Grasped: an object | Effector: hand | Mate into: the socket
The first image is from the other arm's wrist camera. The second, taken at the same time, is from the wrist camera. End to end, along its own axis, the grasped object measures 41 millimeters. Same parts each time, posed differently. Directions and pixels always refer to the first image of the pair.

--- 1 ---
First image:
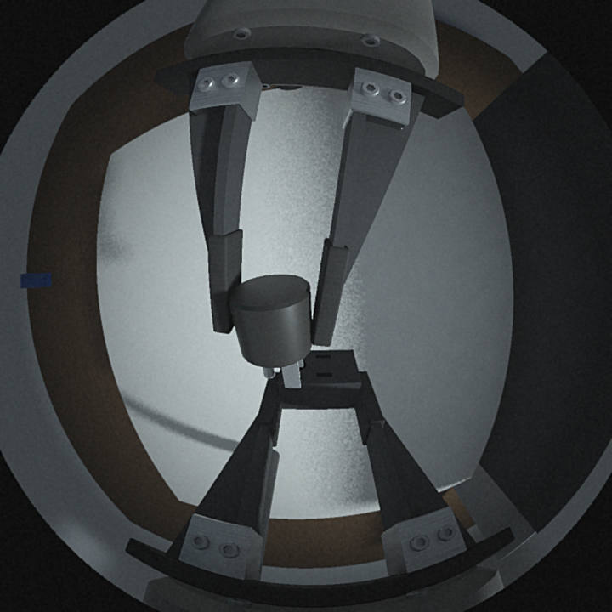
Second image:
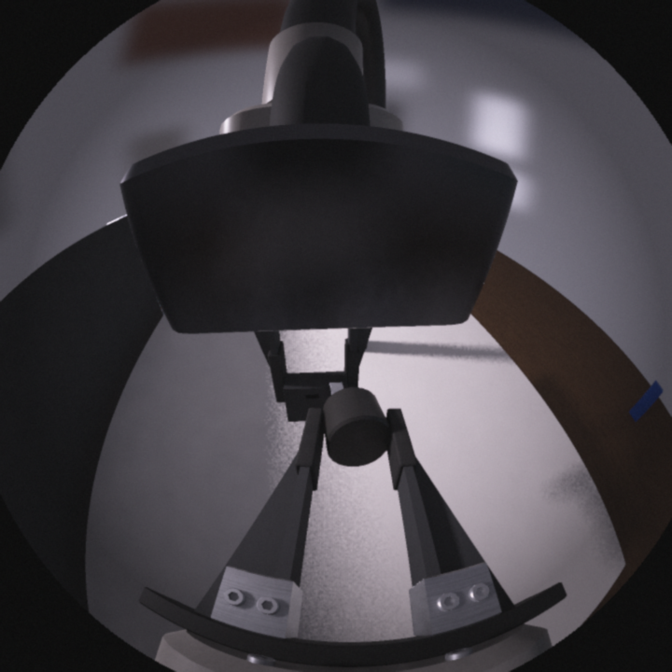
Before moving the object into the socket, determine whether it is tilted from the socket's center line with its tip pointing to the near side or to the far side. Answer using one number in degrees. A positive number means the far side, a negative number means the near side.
-1

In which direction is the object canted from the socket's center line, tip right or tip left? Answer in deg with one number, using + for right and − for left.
2

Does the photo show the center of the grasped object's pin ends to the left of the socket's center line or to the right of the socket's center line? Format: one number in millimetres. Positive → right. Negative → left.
-13.7
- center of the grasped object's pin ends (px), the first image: (282, 376)
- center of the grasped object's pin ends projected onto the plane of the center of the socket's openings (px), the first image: (283, 378)
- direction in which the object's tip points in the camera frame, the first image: [0.04, 0.90, 0.43]

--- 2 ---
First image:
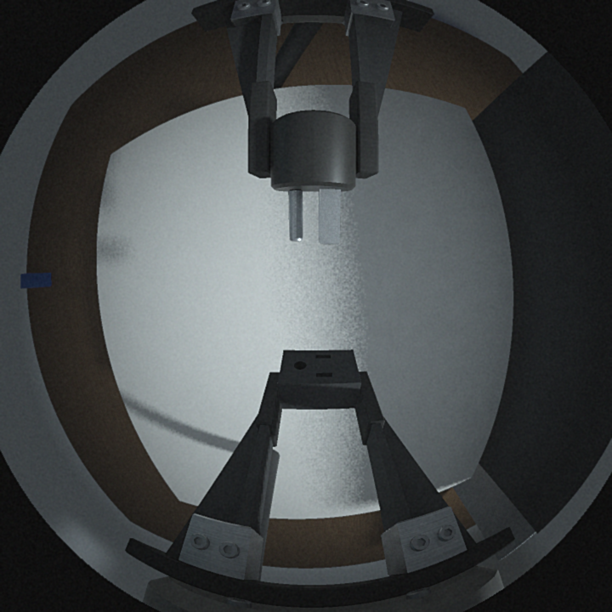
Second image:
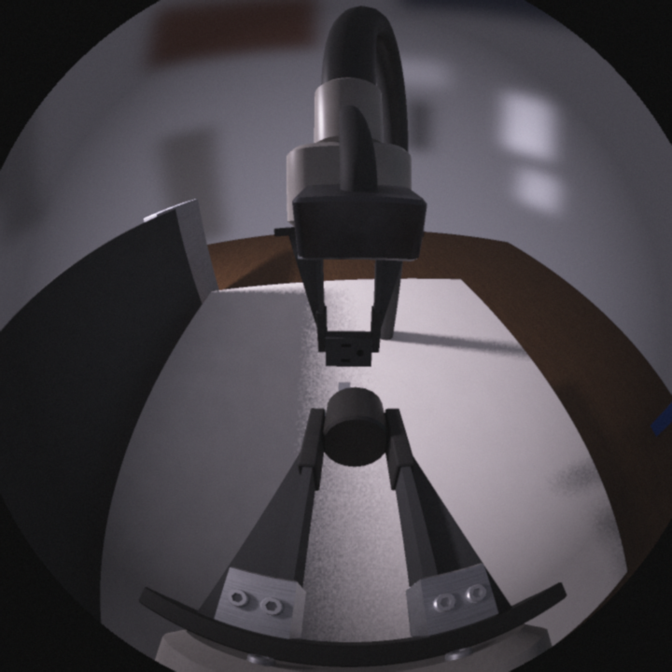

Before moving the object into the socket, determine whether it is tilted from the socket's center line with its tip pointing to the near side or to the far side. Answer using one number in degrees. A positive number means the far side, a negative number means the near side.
0

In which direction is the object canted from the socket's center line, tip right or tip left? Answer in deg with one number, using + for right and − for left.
0

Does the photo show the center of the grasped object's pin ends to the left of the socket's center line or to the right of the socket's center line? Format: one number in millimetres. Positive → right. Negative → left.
0.0
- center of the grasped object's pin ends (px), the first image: (313, 240)
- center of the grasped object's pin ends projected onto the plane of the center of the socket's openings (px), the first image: (312, 365)
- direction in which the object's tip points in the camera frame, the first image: [0.00, 0.90, 0.44]

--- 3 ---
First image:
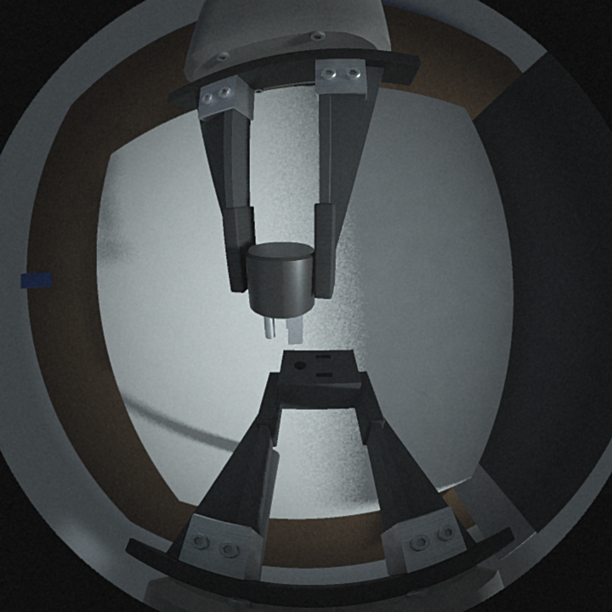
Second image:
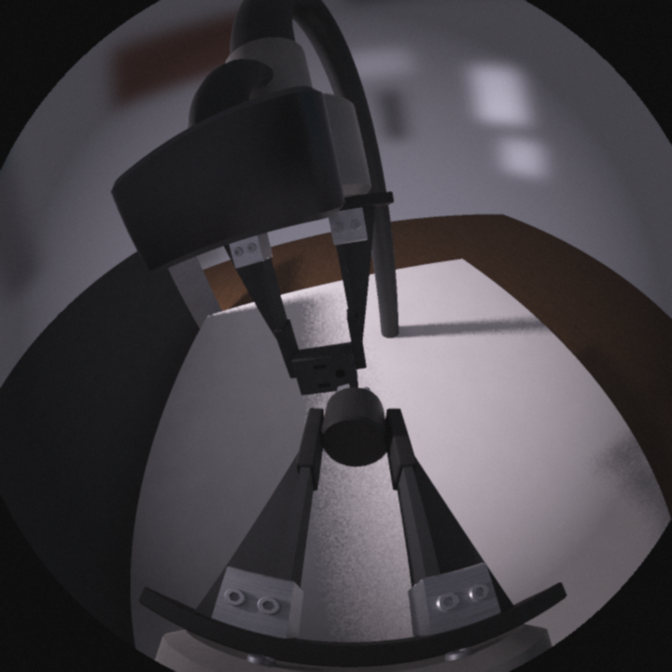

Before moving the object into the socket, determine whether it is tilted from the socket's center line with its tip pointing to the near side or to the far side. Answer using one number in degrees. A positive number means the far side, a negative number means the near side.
1

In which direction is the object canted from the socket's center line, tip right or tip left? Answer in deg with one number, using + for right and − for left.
-2

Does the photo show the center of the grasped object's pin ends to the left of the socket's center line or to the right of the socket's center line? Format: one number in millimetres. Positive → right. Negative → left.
-13.3
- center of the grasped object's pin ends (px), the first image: (282, 336)
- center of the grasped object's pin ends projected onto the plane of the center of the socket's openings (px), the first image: (284, 355)
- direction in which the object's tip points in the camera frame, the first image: [-0.04, 0.89, 0.45]

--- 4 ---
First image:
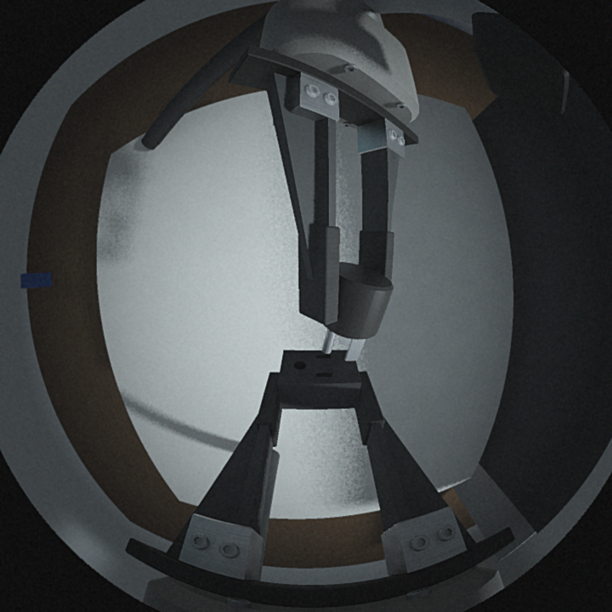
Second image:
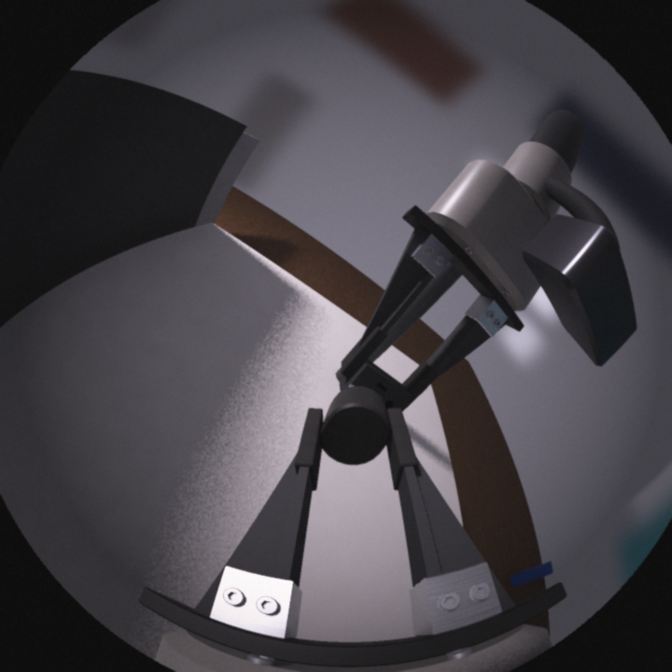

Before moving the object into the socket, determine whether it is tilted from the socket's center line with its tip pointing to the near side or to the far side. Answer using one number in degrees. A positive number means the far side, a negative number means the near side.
-1

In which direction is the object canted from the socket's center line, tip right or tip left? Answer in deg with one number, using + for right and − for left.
-10

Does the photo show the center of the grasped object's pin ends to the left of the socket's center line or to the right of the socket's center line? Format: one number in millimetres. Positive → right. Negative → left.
11.6
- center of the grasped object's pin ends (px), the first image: (337, 351)
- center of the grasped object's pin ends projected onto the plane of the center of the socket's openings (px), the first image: (337, 354)
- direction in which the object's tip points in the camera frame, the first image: [-0.18, 0.89, 0.43]
